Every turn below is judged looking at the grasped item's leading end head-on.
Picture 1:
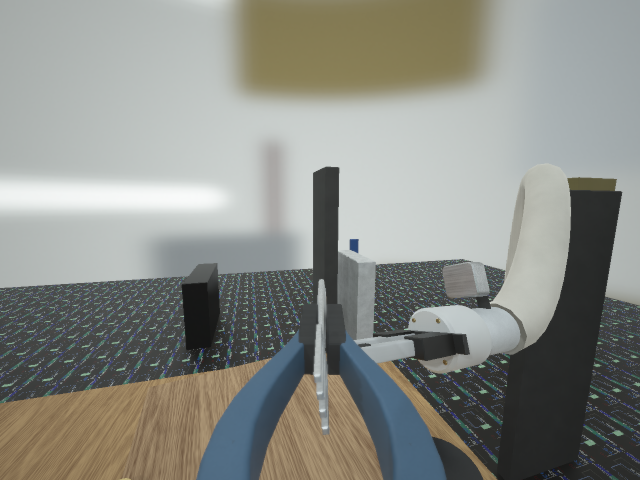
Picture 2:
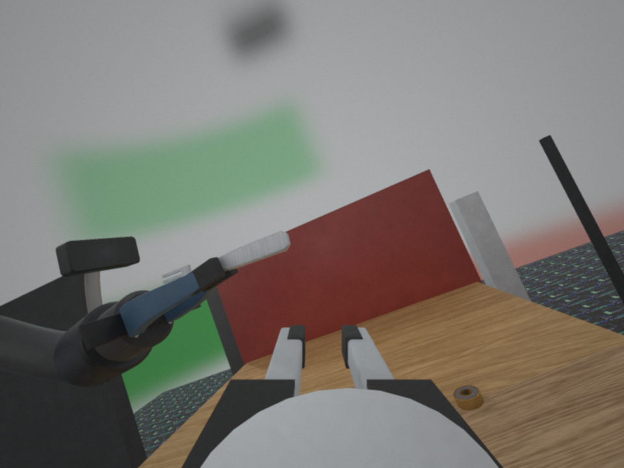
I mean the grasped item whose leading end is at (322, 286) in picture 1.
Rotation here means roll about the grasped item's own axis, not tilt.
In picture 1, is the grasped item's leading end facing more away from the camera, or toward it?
Away

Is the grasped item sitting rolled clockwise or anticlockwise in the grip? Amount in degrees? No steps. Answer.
8.6° clockwise

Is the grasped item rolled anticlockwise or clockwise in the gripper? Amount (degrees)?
8.6° clockwise
